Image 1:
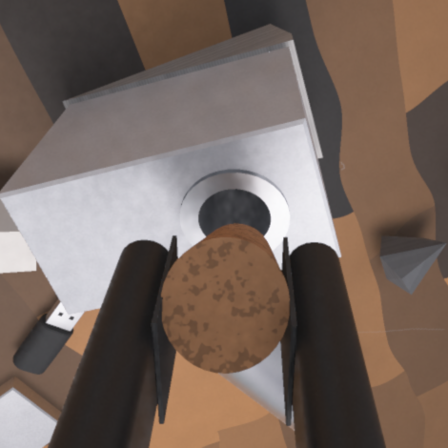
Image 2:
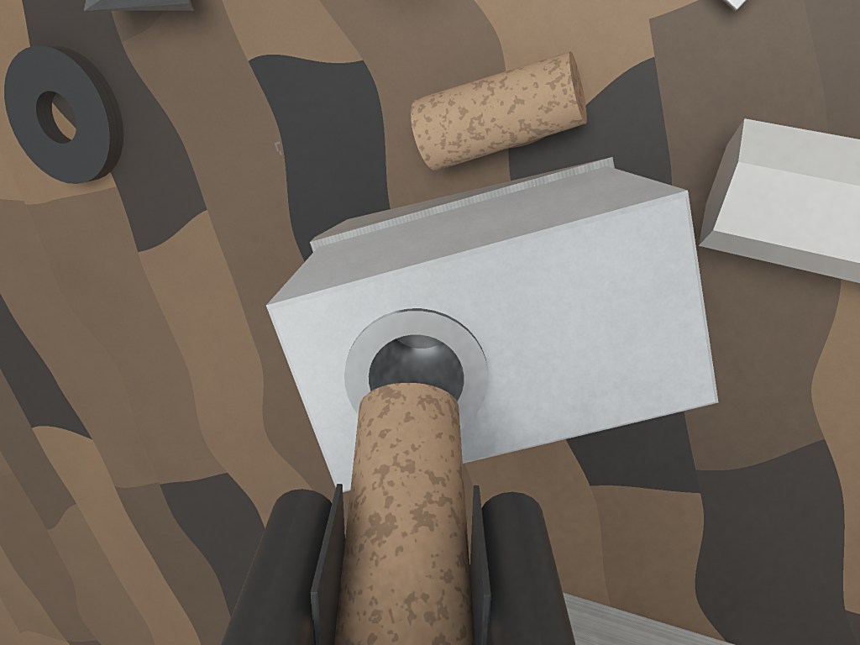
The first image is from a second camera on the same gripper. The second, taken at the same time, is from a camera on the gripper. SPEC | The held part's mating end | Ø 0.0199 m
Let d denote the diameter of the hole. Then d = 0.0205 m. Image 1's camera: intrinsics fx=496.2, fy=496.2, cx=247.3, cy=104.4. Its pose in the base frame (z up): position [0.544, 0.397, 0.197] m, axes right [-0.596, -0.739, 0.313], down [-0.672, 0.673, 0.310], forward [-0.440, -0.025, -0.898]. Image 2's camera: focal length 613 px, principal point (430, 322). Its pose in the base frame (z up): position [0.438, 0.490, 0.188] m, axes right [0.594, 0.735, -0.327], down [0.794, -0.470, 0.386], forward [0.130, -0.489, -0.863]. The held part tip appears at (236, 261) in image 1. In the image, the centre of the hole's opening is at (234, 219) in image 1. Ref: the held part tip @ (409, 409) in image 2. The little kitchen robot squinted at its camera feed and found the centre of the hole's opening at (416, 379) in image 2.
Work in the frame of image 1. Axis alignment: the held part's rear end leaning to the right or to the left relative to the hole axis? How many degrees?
Left, 2 deg
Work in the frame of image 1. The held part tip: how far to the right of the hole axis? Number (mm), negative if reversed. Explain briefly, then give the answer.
Leading end at (236, 261), hole at (234, 219)
Gap along the axis ≈ 15.8 mm
Pushed straight in, it lands at (237, 222)
Its miss has a component of 3.2 px to the right
Scale that way ≈ 3.57 px/mm
Offset = 3.2 / 3.57 = 0.9 mm
So: +0.9
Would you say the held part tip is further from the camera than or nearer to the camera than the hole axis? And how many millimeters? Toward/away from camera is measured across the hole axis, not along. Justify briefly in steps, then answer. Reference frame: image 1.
Image 1: leading end at (236, 261), hole at (234, 219)
Image 2: leading end at (409, 409), hole at (416, 379)
Let g be the gap along the axis, d the offset away from image 1's camera, and s the offset to the right in image 1
s ≈ 0.9 mm
In image 1 it looks 10.3 mm out along the axis: 0.61 g + 0.79 d = 10.3
In image 2 it looks 5.7 mm out along the axis: 0.41 g - 0.91 d + 0.03 s = 5.7
Solving: g = 15.8 mm, d = 0.9 mm
So: Further, 0.9 mm
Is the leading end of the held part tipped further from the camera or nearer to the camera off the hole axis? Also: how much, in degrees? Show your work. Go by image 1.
If it were straight, the held part would be seen about 42° from end-on
It's seen about 9° from end-on
Its rear end leans 42 - 9 = 33° nearer to the camera, so its leading end points further from the camera
So: Further, 33 deg
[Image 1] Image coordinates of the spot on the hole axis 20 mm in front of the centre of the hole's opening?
(232, 270)
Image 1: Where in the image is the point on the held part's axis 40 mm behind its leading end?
(226, 297)
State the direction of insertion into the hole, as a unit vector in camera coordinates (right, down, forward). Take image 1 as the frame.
[0.01, -0.41, 0.91]
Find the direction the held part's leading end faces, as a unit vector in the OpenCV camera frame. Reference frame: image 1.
[0.02, 0.16, 0.99]
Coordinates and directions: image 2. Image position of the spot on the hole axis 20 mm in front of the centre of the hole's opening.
(412, 424)
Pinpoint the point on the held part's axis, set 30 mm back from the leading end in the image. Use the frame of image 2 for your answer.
(406, 575)
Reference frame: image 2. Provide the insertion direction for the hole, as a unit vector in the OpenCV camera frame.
[0.01, -0.32, 0.95]
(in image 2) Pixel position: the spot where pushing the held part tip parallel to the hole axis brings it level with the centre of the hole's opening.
(412, 375)
